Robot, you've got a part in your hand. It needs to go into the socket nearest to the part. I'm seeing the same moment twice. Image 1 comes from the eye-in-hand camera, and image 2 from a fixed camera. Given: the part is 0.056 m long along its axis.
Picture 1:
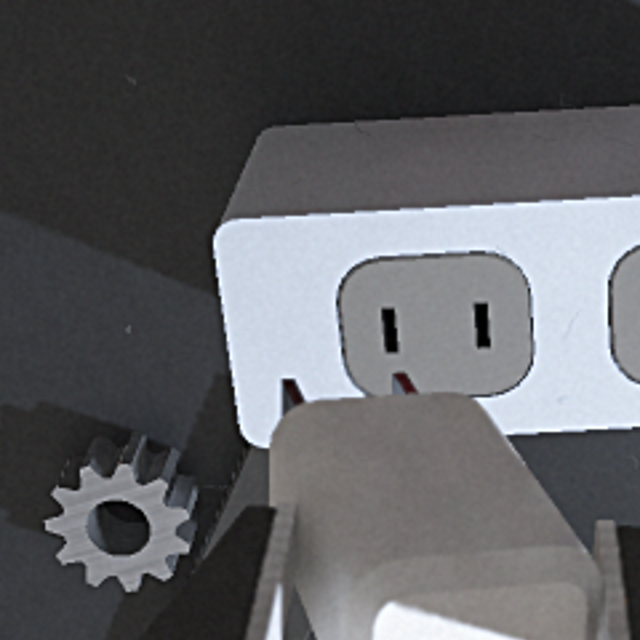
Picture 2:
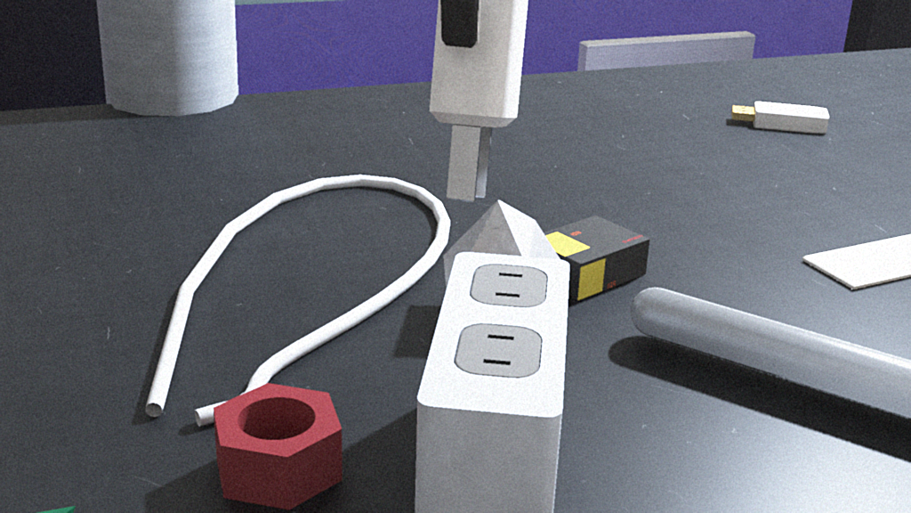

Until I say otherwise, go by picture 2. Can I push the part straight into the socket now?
No. Tilt the part's back end 2.3° to the left and 16.5° toward the viewer, pivoting on its tip. Turn it 7.2° anticlockwise, as seen from its back end. Move the part 10 mm to the right and 8 mm away from the viewer. Then push it straight in.
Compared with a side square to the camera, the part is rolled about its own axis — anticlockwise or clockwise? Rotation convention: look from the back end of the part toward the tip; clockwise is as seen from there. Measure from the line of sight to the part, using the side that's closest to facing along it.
Clockwise
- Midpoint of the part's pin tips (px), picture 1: (342, 400)
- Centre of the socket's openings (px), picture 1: (436, 328)
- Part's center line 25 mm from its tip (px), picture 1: (395, 496)
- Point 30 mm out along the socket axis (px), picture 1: (428, 418)
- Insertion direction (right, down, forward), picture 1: [-0.02, -0.47, 0.88]
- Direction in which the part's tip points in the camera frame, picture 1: [-0.30, -0.45, 0.84]
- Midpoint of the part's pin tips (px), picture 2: (466, 198)
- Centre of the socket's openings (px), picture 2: (498, 349)
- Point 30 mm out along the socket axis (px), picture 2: (505, 240)
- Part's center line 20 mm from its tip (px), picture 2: (474, 110)
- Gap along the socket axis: 44 mm
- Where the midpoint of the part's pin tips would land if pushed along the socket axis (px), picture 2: (459, 363)
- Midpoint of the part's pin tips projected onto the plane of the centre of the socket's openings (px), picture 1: (367, 269)
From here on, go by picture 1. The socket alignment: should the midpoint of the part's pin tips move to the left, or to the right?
Right
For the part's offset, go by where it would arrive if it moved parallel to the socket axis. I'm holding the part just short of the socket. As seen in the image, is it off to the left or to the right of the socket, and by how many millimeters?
To the left, 10 mm
